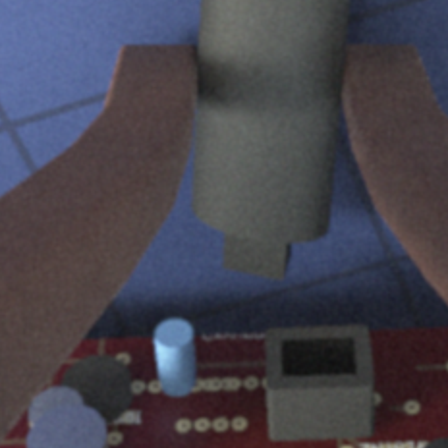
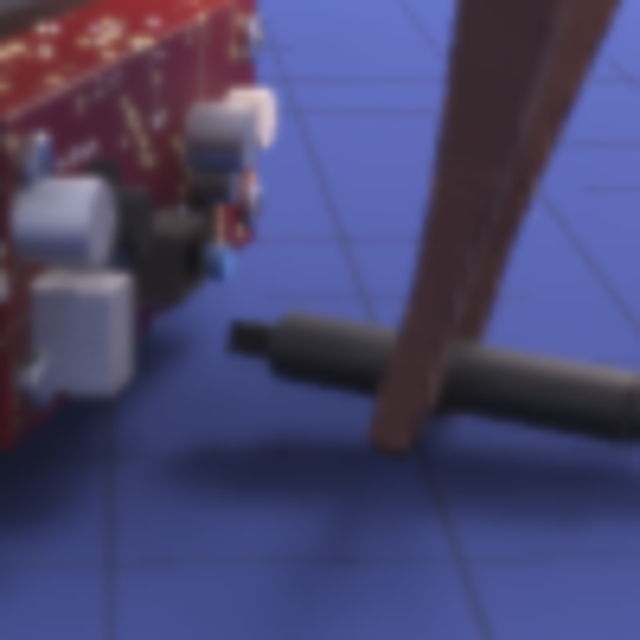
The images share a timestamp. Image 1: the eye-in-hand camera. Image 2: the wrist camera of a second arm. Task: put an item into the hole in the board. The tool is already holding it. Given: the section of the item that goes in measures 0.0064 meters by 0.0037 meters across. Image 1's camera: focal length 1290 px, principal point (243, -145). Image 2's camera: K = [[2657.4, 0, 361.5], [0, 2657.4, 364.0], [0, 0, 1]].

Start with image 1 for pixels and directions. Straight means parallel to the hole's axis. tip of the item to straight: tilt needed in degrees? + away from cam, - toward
+4°
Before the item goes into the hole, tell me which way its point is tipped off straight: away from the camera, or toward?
Toward
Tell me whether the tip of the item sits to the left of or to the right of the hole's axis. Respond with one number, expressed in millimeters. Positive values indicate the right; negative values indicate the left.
-5.8
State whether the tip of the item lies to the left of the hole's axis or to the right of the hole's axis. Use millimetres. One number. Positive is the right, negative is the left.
-5.8
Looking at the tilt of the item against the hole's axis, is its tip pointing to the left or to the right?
left
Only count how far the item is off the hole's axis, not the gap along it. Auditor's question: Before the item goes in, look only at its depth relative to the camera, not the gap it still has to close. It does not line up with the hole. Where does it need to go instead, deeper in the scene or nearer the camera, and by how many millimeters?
Nearer the camera, 9.5 mm
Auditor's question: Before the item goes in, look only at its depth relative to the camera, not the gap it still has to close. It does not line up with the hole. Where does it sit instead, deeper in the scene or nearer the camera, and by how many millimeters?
Deeper in the scene, 9.5 mm
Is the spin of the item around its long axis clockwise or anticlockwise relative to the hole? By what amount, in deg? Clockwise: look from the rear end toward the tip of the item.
14 degrees clockwise
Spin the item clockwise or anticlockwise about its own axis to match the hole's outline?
anticlockwise
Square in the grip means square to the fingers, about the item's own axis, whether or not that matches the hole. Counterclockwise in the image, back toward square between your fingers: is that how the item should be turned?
Yes
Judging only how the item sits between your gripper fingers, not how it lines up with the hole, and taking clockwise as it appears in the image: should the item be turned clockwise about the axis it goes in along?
No
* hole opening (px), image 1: (318, 356)
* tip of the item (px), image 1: (256, 263)
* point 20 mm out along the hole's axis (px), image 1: (313, 196)
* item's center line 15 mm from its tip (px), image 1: (265, 140)
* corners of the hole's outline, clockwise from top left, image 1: (280, 339), (354, 337), (357, 374), (281, 377)
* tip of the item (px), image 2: (237, 336)
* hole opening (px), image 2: (193, 260)
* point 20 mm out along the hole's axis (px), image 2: (380, 273)
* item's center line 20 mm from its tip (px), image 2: (414, 368)
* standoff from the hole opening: 3.2 mm
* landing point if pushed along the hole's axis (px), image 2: (208, 333)
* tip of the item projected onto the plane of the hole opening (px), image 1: (258, 286)
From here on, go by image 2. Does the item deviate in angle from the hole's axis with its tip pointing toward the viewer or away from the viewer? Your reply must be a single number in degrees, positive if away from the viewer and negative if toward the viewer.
4
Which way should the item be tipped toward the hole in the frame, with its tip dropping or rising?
dropping
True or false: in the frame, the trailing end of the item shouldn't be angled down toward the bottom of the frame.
True
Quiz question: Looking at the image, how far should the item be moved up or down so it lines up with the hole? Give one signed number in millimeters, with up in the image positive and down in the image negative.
+7.6 mm
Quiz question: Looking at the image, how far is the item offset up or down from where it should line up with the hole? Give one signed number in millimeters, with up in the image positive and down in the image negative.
-7.6 mm
